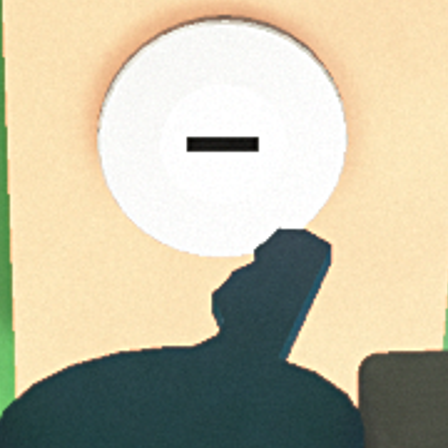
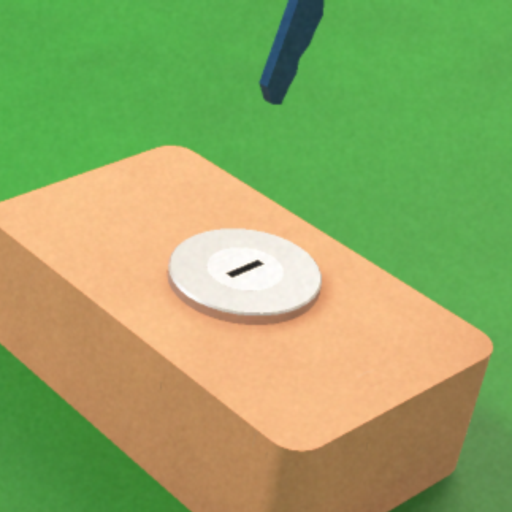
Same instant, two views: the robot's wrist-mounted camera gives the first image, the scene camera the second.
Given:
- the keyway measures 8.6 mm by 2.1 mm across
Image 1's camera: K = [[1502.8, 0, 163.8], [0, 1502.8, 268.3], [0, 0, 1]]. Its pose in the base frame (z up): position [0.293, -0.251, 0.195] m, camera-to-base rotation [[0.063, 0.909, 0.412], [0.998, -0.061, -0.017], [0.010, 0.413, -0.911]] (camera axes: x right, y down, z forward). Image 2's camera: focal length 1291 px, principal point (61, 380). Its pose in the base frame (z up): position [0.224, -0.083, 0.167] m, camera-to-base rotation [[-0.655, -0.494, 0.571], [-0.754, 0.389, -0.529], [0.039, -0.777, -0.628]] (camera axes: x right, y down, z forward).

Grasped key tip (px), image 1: (292, 237)
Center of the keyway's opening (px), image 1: (222, 144)
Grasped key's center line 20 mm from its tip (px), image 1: (241, 331)
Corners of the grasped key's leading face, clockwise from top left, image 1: (278, 226), (306, 229), (305, 247), (278, 245)
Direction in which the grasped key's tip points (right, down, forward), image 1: [0.28, -0.39, 0.88]
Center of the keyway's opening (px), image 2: (245, 268)
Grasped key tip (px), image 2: (272, 102)
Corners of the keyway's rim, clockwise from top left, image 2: (224, 273), (257, 259), (265, 264), (232, 278)
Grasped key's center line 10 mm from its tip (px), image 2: (293, 44)
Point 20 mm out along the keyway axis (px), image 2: (259, 176)
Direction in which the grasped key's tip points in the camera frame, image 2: [-0.27, 0.84, 0.46]
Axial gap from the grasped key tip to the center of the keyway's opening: 38 mm
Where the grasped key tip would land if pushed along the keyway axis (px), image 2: (243, 287)
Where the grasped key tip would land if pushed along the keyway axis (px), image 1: (263, 107)

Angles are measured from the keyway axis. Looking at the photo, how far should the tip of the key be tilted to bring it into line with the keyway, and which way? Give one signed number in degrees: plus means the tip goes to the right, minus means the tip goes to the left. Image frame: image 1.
-16°

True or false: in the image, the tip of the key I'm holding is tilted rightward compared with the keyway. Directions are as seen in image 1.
True

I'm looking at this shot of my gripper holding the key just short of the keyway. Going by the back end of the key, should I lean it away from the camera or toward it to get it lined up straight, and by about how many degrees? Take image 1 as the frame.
Away from the camera, 3°

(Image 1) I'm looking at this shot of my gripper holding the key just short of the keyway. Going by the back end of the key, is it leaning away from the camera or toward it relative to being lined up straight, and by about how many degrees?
Toward the camera, 3°

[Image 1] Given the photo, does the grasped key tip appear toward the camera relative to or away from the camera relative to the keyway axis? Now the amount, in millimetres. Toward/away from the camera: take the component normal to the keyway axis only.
4 mm toward

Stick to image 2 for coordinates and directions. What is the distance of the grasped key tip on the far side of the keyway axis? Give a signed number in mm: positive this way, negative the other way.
-6

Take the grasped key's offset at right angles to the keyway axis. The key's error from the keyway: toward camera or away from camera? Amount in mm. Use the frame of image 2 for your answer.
Toward camera, 6 mm.
